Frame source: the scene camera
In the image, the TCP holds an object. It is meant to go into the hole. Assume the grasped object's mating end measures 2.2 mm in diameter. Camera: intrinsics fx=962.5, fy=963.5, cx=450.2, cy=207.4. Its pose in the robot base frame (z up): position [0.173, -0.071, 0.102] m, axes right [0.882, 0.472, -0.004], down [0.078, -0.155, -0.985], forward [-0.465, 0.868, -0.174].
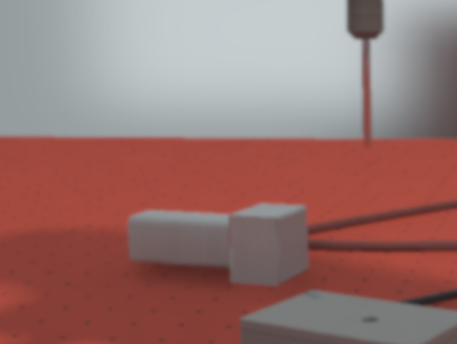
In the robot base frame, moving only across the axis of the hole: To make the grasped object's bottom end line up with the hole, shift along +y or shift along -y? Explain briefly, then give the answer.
Move right ≈ -0.3 mm, along [0.84, 0.55, 0.00]
Move to the far side ≈ -1.6 mm, along [-0.55, 0.84, 0.00]
y: -0.3 × 0.55 + -1.6 × 0.84 = -1.5 mm
Answer: -y
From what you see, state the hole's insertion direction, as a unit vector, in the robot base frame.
[0.00, 0.00, -1.00]
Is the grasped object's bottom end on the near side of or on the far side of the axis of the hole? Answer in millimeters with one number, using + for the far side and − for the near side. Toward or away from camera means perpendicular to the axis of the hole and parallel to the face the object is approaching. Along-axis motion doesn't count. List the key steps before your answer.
Tip at (367, 149), hole at (370, 319)
Gap along the axis ≈ 43.0 mm
Pushed straight in, it lands at (371, 317)
Its miss has a component of 1.8 px to the far side
Scale that way ≈ 1.13 px/mm
Offset = 1.8 / 1.13 = 1.6 mm
Answer: +1.6
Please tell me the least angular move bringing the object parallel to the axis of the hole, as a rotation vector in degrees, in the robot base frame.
[0, 0, 0]
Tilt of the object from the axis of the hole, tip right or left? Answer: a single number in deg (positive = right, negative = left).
0
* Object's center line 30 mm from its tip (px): (365, 25)
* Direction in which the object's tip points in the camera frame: [0.00, 0.98, 0.17]
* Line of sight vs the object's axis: 83 degrees
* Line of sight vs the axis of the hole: 73 degrees
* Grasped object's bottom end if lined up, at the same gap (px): (366, 150)
